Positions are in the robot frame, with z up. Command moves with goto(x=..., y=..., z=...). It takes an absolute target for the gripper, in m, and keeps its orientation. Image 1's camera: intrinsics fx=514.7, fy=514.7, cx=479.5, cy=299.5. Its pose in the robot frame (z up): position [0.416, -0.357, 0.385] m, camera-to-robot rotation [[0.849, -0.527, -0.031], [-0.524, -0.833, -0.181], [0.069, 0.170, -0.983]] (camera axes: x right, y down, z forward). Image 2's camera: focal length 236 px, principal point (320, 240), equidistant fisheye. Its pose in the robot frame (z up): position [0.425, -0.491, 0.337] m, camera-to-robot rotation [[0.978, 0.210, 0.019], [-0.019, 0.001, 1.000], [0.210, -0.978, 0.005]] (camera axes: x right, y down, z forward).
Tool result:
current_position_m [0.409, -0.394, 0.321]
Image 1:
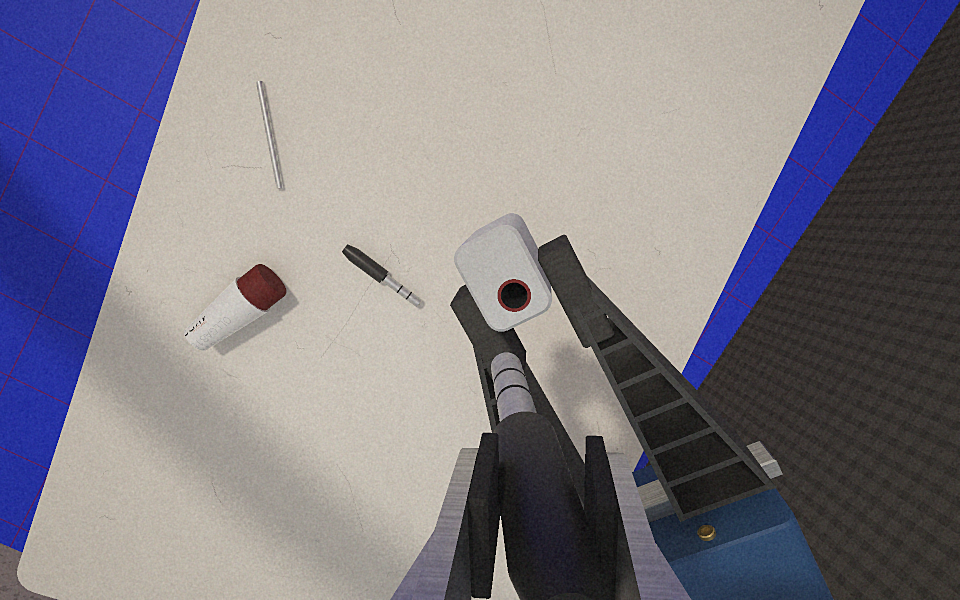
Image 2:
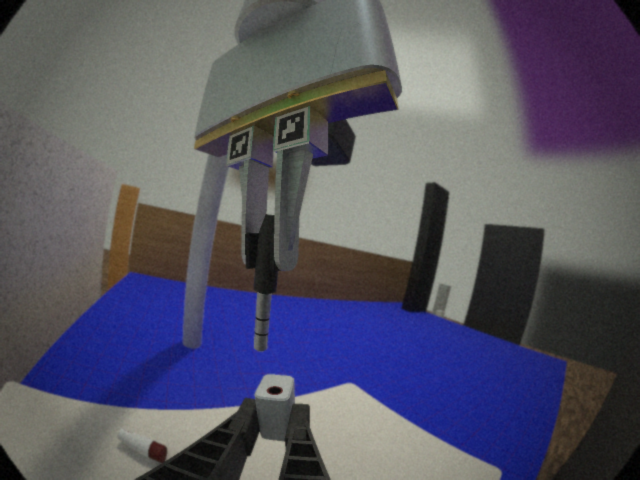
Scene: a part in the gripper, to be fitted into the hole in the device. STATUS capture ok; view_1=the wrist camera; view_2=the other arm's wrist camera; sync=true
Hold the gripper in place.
goto(x=0.409, y=-0.394, z=0.321)
